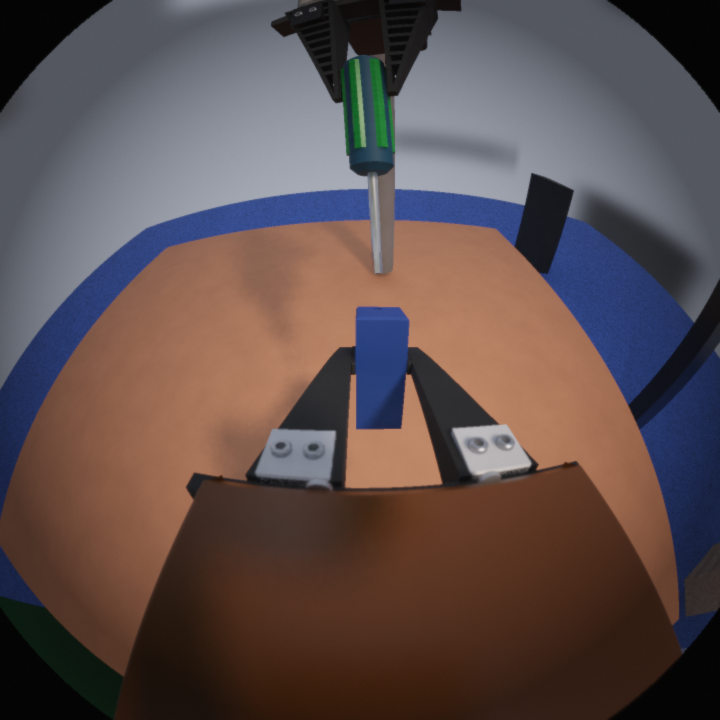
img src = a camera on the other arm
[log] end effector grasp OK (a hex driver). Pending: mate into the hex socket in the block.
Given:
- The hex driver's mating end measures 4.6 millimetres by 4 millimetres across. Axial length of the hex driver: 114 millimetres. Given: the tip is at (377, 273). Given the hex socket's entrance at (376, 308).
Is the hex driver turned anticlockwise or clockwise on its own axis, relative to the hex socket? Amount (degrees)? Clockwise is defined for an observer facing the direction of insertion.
Hard to tell from this view: somewhere between 36.0° clockwise and 11.0° anticlockwise. A closer look or another angle would help.

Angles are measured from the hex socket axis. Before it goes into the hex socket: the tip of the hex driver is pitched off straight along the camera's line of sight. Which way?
Away from the lens

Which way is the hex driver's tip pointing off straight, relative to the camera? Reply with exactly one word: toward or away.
away

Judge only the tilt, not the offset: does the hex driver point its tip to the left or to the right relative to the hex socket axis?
Right

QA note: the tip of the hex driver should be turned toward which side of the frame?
Left

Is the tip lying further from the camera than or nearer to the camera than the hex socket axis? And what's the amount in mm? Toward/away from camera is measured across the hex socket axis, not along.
Can't tell exactly from this view: somewhere between 4 mm nearer and 6 mm further. A closer look or another angle would help.
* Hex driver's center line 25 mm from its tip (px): (375, 220)
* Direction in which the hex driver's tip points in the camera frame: [0.06, 0.91, 0.42]
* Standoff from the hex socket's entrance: 17 mm
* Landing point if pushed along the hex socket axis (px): (377, 308)
